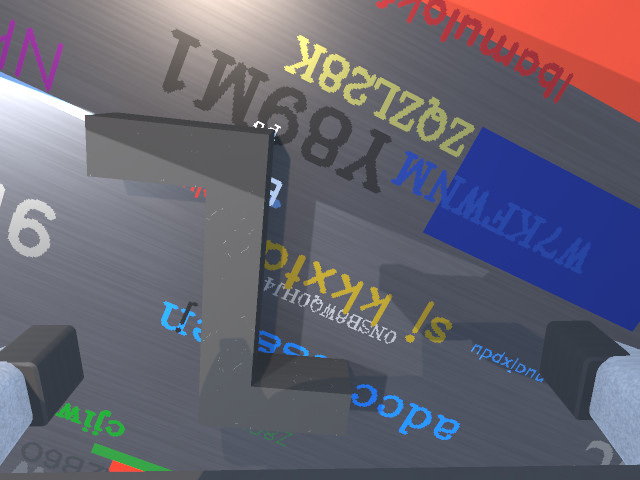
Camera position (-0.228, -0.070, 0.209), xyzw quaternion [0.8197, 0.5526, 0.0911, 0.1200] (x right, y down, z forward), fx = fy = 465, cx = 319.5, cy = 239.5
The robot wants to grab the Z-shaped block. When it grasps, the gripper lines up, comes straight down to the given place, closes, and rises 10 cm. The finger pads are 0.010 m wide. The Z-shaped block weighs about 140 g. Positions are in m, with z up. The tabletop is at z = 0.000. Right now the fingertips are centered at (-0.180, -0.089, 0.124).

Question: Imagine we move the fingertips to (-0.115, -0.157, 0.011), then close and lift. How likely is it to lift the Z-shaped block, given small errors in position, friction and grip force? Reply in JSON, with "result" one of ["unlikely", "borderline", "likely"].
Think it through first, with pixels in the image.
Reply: Open fingertips: (136, 387) and (331, 385)
Their height above the table: 0.011 m
Way in: a finger hits the Z-shaped block at (351, 397).
Answer: {"result": "unlikely"}

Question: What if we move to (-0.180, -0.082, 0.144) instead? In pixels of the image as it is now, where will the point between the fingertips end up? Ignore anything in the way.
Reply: (354, 400)

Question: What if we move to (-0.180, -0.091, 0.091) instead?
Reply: (305, 291)

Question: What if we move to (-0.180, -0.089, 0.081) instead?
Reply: (312, 275)

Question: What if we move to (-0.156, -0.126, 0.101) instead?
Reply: (222, 424)

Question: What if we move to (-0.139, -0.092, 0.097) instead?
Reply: (358, 423)

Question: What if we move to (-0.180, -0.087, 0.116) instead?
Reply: (321, 329)
